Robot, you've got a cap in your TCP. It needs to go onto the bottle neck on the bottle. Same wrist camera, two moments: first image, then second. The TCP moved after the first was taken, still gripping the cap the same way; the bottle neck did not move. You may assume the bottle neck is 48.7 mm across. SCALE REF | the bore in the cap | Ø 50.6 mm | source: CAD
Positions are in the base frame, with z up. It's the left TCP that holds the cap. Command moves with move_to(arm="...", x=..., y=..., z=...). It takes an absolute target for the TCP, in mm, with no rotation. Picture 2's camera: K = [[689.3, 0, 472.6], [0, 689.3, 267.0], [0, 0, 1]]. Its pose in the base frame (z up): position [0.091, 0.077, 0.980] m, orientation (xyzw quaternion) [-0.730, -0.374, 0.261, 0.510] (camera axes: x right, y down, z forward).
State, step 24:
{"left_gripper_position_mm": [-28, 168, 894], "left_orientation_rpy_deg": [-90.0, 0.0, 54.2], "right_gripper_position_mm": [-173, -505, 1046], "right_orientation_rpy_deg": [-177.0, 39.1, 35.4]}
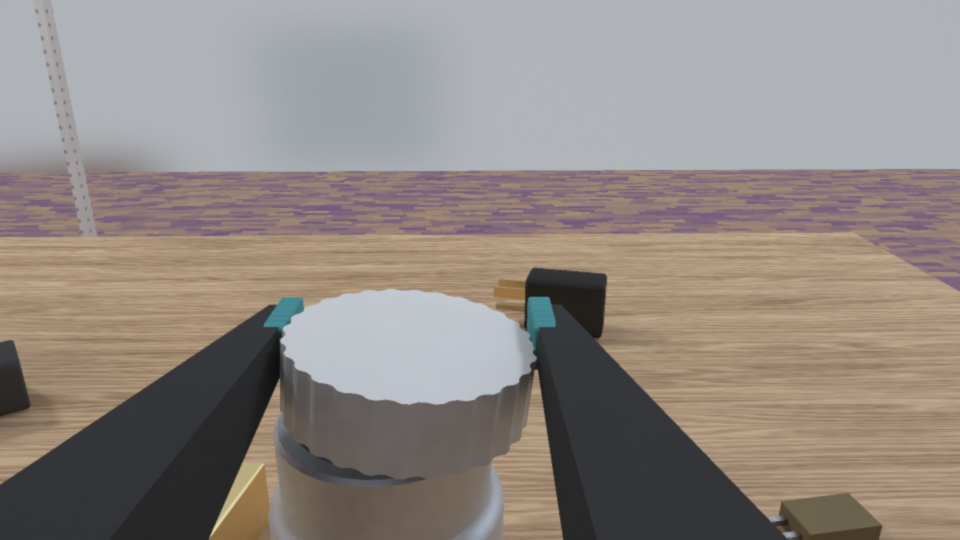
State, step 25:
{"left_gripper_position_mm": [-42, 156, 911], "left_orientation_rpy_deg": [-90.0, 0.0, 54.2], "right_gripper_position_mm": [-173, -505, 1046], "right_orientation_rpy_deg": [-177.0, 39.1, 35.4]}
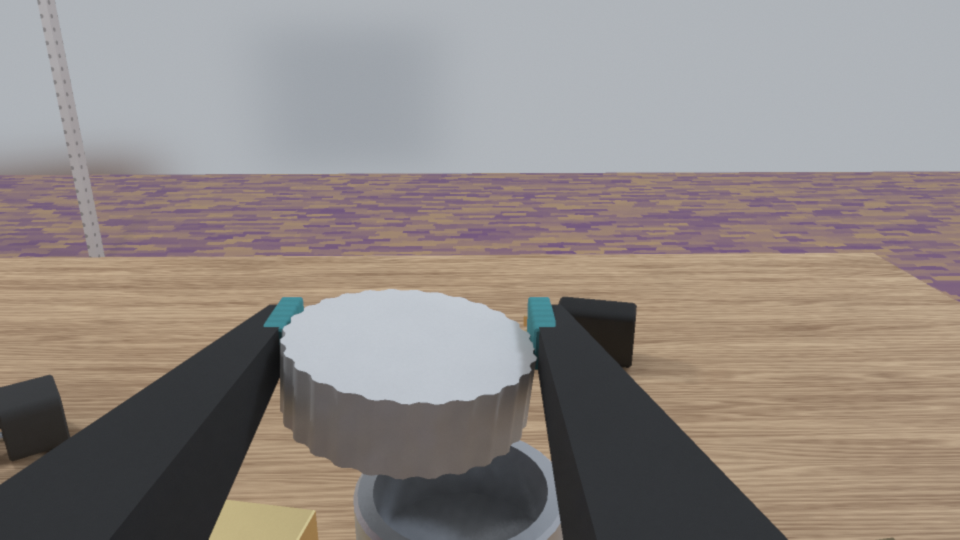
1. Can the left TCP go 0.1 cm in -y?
move_to(arm="left", x=-42, y=155, z=911)
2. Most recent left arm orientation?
[-90.0, 0.0, 54.2]
